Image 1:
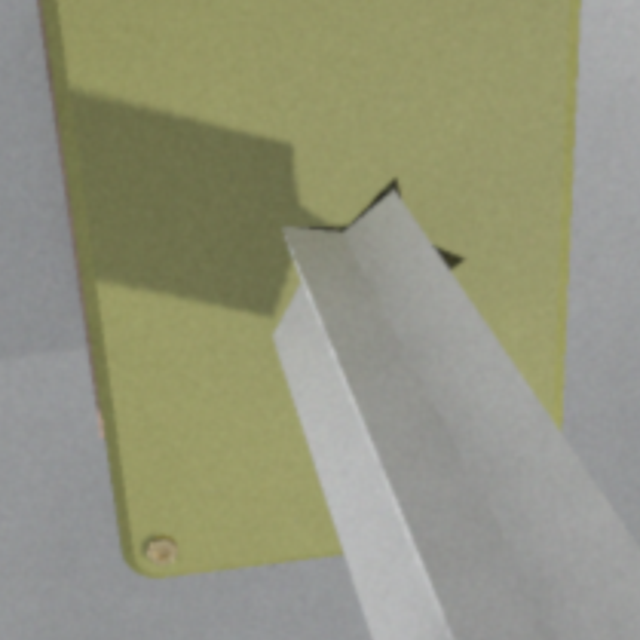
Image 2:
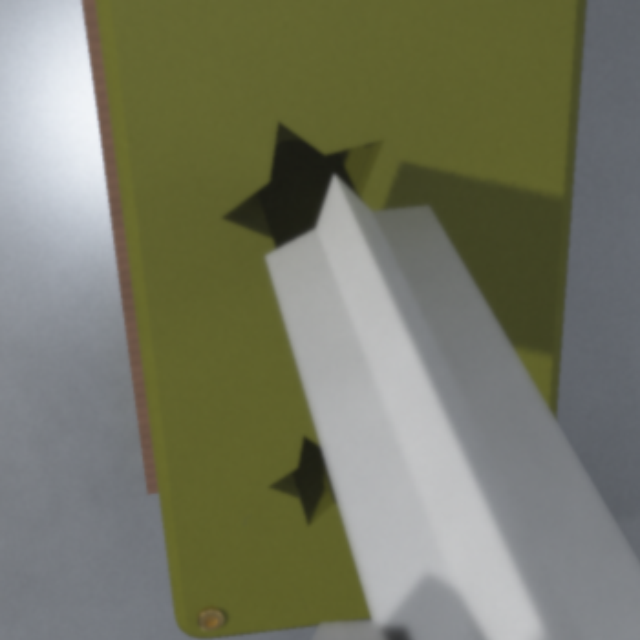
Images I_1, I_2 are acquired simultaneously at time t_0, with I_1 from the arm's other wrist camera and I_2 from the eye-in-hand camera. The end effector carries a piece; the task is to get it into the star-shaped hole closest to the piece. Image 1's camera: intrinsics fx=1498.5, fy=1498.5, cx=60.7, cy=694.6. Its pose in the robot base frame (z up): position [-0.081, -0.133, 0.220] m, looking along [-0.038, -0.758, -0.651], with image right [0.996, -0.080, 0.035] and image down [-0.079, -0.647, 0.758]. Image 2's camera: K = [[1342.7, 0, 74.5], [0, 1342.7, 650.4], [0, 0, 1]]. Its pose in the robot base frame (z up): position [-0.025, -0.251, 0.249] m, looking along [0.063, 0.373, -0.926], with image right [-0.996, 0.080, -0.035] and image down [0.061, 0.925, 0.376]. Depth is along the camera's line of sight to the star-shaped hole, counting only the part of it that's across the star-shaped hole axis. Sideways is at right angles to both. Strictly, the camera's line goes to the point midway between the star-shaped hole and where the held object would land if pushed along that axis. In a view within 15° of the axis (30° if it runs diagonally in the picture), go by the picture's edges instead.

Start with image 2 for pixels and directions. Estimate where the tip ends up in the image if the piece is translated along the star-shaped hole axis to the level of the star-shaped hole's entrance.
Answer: (337, 225)
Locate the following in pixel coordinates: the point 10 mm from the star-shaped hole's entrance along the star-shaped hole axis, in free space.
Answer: (323, 232)
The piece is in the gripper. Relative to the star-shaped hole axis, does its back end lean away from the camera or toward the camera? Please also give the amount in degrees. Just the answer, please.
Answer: 1 deg away
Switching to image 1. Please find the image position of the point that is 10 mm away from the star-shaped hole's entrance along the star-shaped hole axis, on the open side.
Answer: (382, 303)
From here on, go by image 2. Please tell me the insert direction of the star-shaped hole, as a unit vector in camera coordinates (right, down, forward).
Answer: [0.00, -0.60, 0.80]
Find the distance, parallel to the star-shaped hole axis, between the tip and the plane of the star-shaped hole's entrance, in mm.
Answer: 9.6 mm
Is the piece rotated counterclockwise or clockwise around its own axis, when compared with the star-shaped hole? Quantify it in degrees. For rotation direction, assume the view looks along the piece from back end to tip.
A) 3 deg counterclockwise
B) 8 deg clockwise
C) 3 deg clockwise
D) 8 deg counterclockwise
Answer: B
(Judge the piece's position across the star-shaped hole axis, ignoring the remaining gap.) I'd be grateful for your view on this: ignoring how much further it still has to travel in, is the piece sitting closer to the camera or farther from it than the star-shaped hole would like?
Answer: farther
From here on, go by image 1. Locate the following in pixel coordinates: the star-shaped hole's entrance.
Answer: (367, 273)
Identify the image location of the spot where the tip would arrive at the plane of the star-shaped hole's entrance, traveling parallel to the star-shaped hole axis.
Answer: (339, 251)
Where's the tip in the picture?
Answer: (352, 279)
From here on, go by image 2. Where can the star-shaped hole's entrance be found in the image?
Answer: (311, 204)
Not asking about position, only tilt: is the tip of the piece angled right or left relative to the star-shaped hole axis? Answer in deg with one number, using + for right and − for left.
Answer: 1
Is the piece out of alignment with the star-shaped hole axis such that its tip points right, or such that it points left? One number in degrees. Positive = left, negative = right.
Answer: -1
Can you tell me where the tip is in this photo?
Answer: (349, 252)
